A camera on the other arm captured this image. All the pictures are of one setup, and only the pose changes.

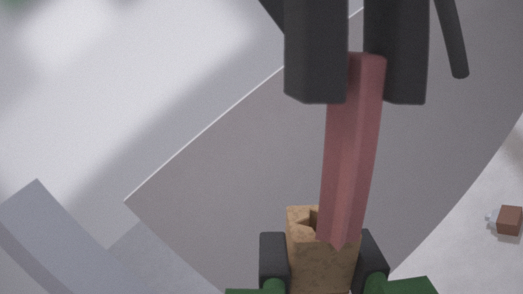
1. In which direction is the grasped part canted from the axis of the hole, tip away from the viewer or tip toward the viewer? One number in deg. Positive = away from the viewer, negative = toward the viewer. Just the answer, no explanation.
4
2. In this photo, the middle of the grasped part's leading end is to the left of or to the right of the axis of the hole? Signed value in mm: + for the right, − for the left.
5
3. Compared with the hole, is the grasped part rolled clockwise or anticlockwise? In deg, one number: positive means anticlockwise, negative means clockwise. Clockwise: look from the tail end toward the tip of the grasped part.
8
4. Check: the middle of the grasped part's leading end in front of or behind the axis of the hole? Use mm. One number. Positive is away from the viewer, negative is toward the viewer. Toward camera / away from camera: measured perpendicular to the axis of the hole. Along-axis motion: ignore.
-10
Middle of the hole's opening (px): [322, 221]
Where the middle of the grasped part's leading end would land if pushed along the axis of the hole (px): [336, 240]
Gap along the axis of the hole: 1 mm

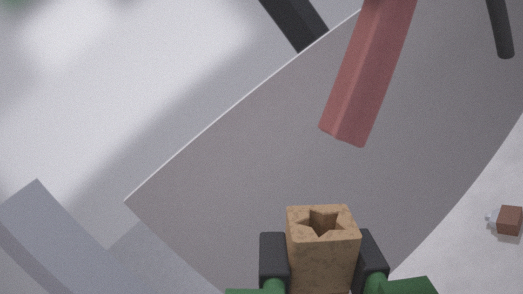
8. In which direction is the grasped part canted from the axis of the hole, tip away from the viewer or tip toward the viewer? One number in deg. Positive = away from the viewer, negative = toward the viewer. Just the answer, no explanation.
-11
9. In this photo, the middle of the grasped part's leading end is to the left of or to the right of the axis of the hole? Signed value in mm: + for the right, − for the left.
3
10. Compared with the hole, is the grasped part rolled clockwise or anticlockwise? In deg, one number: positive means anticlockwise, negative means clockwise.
-16
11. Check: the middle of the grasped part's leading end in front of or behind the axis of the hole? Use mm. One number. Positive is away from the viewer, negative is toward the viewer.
-11
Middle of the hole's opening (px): [322, 221]
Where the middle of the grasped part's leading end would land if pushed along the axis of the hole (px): [330, 240]
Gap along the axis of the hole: 34 mm
